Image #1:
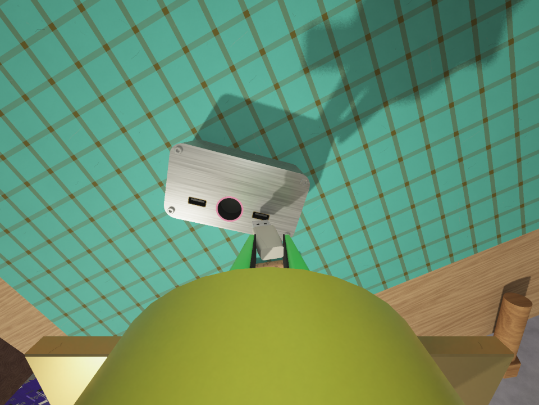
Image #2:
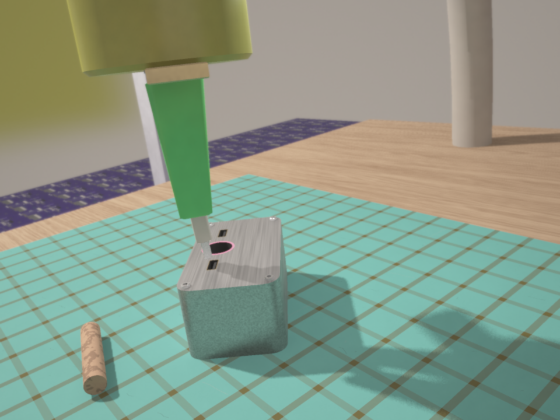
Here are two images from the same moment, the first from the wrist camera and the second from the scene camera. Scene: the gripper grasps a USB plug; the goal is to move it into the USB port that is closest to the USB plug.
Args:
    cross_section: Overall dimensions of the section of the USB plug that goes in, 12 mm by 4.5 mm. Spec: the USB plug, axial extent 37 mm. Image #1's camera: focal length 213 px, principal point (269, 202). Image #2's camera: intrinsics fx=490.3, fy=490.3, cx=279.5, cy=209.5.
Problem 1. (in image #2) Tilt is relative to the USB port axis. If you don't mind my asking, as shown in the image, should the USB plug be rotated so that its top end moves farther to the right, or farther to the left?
Its top end should move 3° farther to the right.

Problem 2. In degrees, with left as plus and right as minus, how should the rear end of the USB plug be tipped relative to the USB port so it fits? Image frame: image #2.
-3°

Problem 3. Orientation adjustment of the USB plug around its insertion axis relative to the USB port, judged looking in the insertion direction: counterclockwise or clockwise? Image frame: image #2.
clockwise

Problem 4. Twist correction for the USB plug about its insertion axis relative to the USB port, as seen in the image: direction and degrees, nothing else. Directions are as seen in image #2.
clockwise 15°

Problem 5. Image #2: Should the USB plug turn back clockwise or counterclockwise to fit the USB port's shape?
clockwise

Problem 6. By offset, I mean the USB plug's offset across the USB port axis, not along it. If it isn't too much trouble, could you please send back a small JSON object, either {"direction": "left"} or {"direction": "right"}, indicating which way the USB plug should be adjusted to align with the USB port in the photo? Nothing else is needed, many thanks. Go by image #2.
{"direction": "right"}

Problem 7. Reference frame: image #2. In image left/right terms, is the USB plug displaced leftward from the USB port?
Yes

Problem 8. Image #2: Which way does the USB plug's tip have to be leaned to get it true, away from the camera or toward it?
Toward

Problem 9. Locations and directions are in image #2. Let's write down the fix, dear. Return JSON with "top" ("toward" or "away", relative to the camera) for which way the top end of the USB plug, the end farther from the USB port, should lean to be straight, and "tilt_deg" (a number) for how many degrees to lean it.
{"top": "away", "tilt_deg": 11}
